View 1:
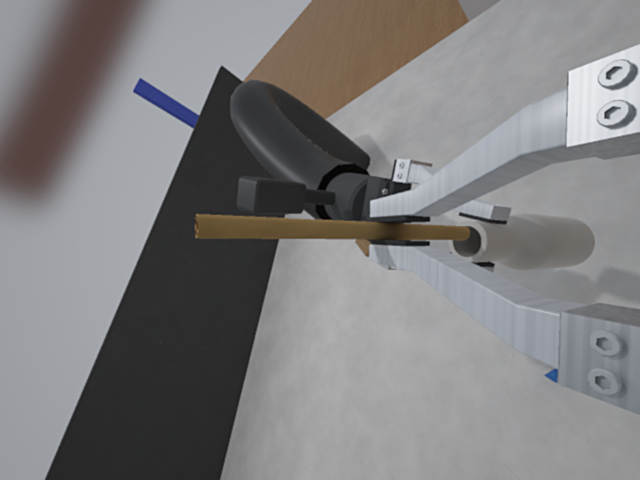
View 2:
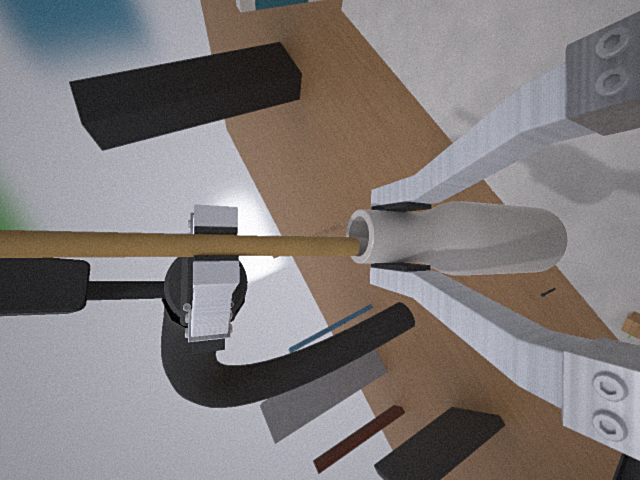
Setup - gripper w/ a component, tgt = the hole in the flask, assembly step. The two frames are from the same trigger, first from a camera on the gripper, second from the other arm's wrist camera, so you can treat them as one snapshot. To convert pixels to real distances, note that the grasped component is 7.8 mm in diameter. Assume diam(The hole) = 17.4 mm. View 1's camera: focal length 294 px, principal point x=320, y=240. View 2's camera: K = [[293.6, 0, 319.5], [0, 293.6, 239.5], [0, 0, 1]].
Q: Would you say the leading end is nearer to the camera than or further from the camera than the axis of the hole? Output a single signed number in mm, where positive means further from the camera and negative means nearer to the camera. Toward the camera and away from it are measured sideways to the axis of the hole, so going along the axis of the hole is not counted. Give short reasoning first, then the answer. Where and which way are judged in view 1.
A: View 1: leading end at x=463, y=233, hole at x=466, y=241
View 2: leading end at x=354, y=246, hole at x=358, y=236
Let g be the gap along the axis, d the offset away from view 1's camera, and s the offset downward in view 1
s ≈ -4.6 mm
In view 1 it looks 1.5 mm out along the axis: 0.56 g + 0.83 d + 0.02 s = 1.5
In view 2 it looks 1.4 mm out along the axis: 0.87 g - 0.48 d + 0.13 s = 1.4
Solving: g = 2.4 mm, d = 0.3 mm
Final answer: +0.3
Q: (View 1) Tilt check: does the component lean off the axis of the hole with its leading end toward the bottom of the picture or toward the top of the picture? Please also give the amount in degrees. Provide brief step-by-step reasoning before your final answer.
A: Leading end at x=463, y=233
50 mm back along its center line: x=395, y=231
If it were straight, that would be at x=395, y=231
The difference has a component of 0.1 px toward the bottom of the picture
At about 2.14 px/mm, that's 0.1 / 2.14 = 0.0 mm
Its tail end leans asin(0.0 / 50) = 0° that way
Final answer: 0°
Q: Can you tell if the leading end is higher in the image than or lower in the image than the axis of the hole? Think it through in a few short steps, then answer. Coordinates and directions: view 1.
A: Leading end at x=463, y=233, hole at x=466, y=241
Gap along the axis ≈ 2.4 mm
Pushed straight in, it lands at x=466, y=233
Its miss has a component of 8.3 px toward the top of the picture
Scale that way ≈ 1.81 px/mm
Offset = 8.3 / 1.81 = 4.6 mm
Final answer: Higher
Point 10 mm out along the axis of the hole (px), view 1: x=454, y=241
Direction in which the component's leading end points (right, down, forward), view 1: [0.87, 0.01, 0.48]
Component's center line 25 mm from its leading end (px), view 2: x=298, y=246
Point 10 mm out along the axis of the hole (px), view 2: x=337, y=235
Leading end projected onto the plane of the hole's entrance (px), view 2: x=359, y=246
